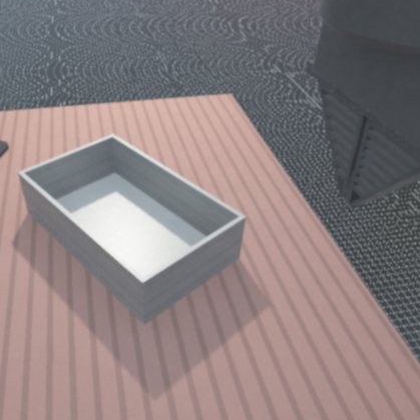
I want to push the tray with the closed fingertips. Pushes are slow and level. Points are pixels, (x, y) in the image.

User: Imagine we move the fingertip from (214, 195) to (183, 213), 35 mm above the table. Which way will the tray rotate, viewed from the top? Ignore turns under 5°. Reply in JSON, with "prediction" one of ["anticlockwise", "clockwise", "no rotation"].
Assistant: {"prediction": "clockwise"}
